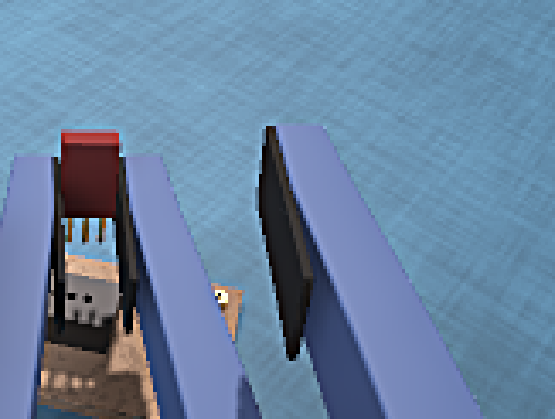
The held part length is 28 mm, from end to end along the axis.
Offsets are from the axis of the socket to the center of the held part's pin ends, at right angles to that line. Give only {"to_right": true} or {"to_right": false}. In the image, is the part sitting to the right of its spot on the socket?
{"to_right": true}

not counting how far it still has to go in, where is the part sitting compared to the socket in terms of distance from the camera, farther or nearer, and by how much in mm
farther, 5.6 mm
